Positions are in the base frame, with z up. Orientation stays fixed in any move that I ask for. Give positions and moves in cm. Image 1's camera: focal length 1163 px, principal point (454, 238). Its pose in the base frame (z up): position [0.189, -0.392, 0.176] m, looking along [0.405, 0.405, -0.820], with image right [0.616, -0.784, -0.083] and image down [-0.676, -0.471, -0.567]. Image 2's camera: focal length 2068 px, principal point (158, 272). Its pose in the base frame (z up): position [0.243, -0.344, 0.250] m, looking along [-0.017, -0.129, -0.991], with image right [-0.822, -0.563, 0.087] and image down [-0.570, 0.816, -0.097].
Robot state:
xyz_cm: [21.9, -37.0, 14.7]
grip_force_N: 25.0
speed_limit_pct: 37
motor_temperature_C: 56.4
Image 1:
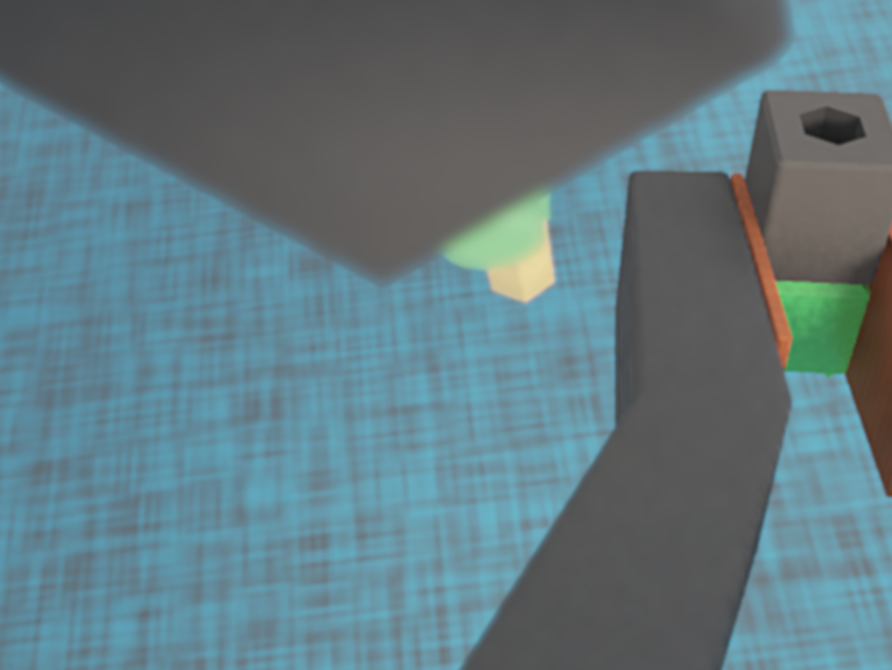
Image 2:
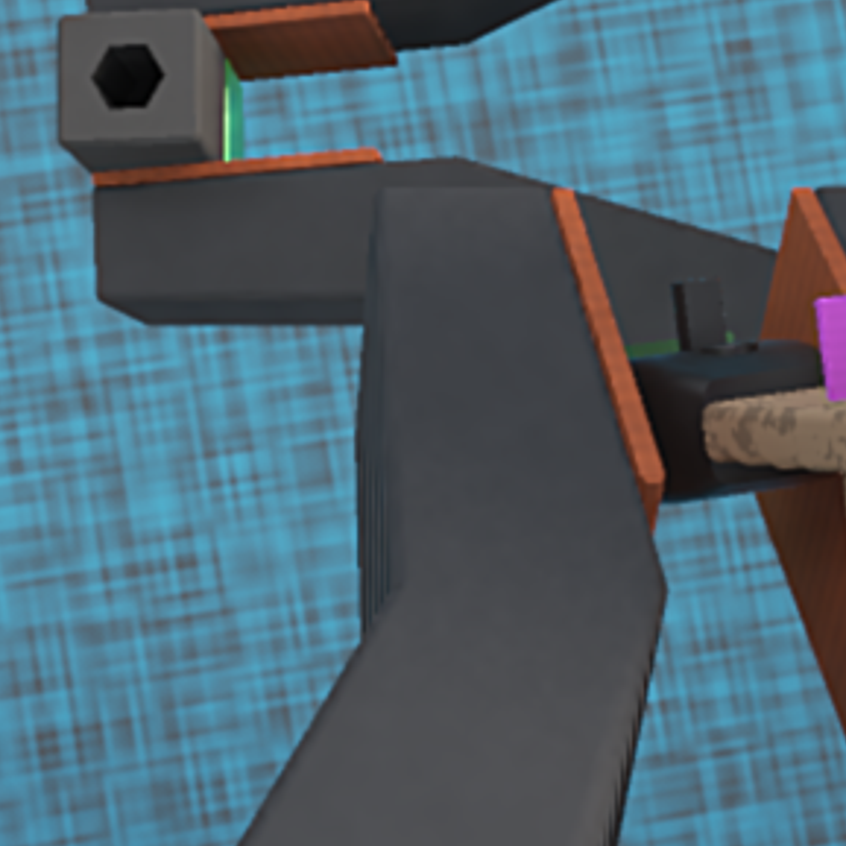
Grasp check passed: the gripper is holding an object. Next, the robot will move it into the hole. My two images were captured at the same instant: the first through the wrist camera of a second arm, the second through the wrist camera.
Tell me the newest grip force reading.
25.0 N
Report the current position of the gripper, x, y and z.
[21.9, -37.0, 14.7]
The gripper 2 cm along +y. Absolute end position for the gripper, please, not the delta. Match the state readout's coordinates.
[21.9, -35.0, 14.7]
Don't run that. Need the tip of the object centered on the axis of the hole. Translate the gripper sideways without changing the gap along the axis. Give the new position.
[24.8, -37.9, 14.0]
